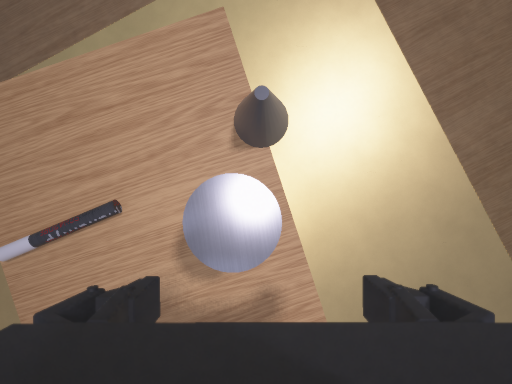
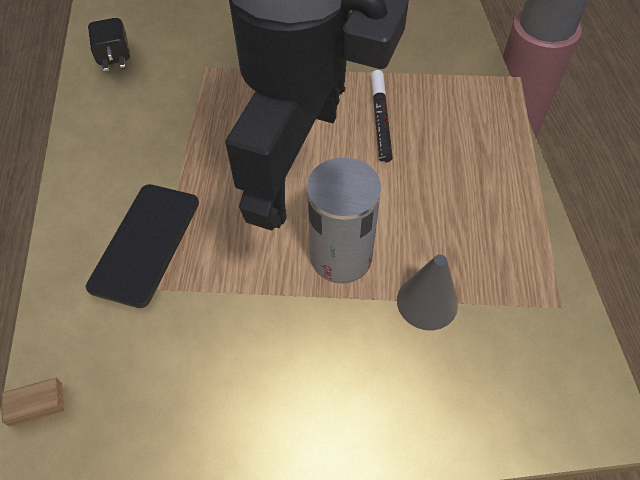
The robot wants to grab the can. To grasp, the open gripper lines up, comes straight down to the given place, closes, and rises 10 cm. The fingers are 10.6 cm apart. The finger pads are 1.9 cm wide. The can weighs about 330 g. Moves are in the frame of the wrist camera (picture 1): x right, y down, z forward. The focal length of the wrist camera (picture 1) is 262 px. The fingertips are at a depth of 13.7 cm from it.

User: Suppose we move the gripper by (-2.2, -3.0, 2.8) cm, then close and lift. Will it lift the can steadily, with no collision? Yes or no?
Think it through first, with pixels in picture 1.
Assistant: Open fingertips: (142, 231) and (310, 229)
Their height above the table: 13.0 cm
Way in: clear.
Between the pads: nothing. They close 0.8 cm short of it.
Answer: No
